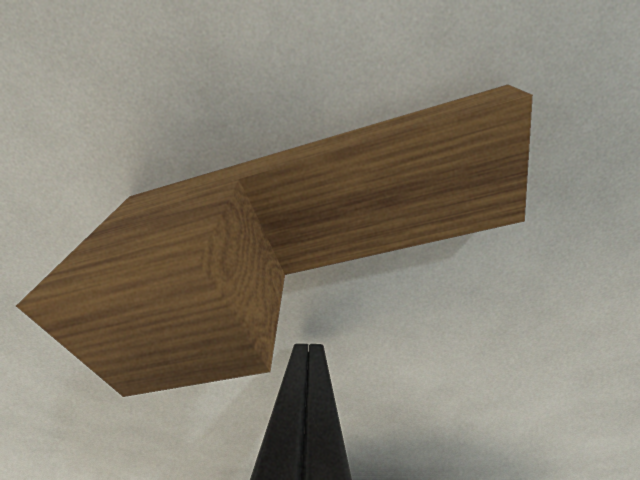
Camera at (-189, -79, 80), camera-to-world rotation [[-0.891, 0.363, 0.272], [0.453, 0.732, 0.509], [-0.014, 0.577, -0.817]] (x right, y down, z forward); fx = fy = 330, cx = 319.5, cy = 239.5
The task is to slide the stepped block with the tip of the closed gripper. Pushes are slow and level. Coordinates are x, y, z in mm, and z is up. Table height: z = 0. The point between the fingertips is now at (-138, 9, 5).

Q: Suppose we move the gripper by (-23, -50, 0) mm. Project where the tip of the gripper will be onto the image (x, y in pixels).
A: (296, 220)

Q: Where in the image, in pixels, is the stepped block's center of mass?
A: (253, 245)

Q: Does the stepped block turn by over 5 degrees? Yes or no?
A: Yes

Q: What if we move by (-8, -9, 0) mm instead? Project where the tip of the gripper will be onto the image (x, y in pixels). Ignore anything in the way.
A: (316, 327)

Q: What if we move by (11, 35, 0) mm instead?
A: (324, 401)

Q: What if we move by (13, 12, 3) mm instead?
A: (294, 381)
